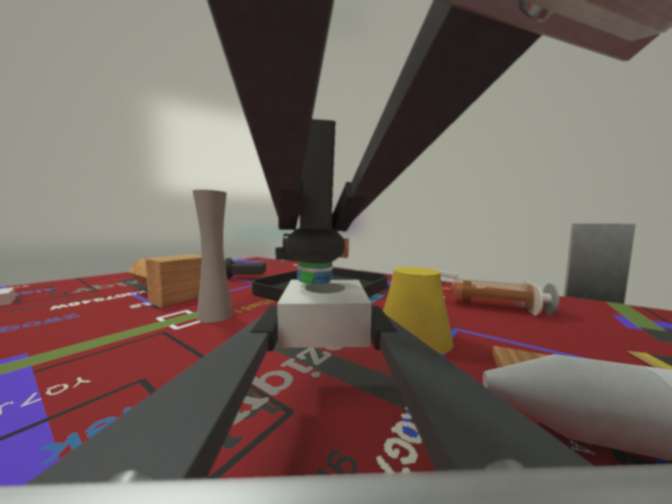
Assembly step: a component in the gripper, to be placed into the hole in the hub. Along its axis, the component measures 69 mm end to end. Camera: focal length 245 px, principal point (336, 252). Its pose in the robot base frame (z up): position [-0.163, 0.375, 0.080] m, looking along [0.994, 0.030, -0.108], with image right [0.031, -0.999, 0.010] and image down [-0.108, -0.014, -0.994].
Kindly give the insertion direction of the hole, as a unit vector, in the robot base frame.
[0.02, 0.00, -1.00]

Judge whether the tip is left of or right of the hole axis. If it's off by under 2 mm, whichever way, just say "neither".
left

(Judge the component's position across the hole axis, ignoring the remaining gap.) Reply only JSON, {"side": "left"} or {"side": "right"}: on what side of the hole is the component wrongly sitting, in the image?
{"side": "left"}

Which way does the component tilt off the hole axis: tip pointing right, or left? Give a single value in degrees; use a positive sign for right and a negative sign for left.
-2

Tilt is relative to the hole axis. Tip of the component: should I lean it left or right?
Right.

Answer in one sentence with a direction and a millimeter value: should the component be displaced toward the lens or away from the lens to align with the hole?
It should be displaced 4.5 mm toward the lens.

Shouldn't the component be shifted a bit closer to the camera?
Yes

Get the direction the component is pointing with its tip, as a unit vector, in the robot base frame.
[0.04, 0.03, -1.00]

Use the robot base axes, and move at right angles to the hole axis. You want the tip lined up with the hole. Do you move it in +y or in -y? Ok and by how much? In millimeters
-y, 5.4 mm

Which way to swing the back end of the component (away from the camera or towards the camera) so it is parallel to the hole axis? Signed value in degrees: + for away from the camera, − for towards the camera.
1
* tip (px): (314, 279)
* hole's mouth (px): (325, 287)
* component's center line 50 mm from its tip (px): (318, 174)
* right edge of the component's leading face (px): (331, 280)
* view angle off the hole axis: 75°
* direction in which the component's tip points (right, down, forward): [-0.04, 0.99, 0.15]
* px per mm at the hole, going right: 2.1
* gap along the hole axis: 2.7 mm
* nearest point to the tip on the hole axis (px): (325, 282)
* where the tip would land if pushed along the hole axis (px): (314, 285)
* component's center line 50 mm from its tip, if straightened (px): (315, 174)
